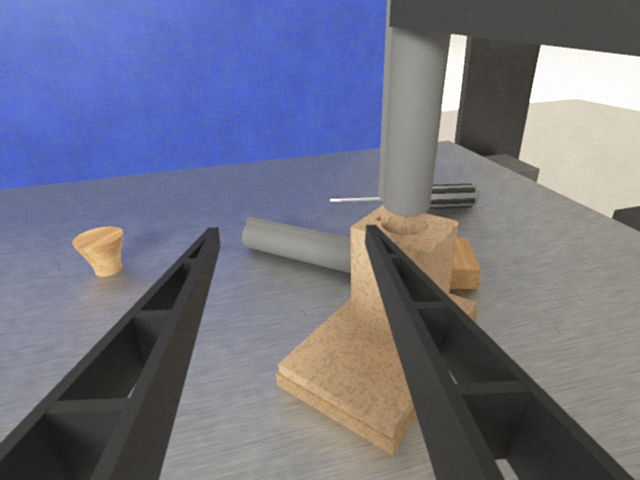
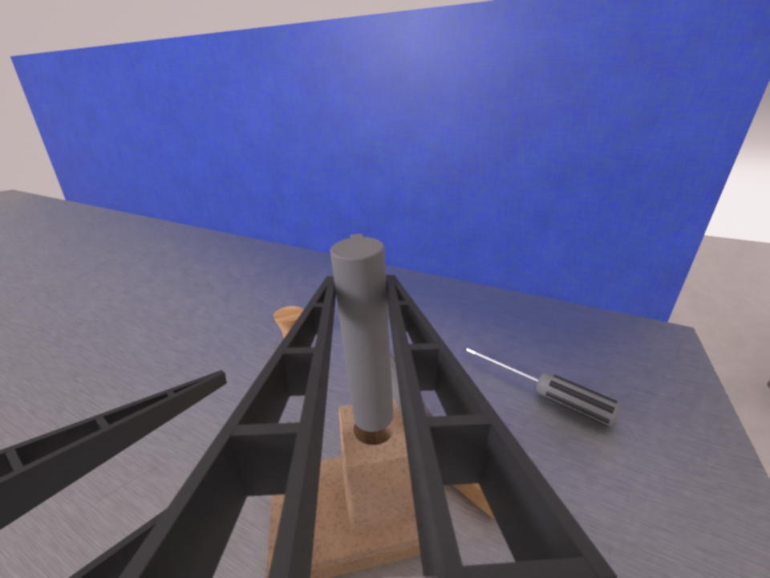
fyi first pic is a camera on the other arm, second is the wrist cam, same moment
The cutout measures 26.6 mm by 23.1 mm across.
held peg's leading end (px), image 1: [406, 205]
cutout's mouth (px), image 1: [404, 224]
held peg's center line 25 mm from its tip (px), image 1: [410, 156]
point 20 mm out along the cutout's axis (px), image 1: [406, 186]
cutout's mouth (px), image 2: [373, 428]
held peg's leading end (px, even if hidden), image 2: [373, 415]
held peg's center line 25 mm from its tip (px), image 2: [370, 382]
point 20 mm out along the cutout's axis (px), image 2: [373, 401]
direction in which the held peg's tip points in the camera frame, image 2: [0.05, 0.86, 0.50]
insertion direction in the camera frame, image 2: [-0.01, 0.90, 0.44]
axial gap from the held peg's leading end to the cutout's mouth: 10.4 mm
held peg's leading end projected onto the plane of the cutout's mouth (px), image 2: [373, 428]
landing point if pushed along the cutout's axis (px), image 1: [404, 224]

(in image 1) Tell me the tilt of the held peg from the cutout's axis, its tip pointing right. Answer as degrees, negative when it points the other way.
-1

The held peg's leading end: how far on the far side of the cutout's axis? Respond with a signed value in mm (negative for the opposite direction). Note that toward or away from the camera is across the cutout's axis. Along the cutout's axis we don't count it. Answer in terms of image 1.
-0.1

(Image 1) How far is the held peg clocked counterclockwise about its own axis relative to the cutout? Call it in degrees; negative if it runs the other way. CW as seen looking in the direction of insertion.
-9

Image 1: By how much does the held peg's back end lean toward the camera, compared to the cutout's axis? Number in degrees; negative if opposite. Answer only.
5
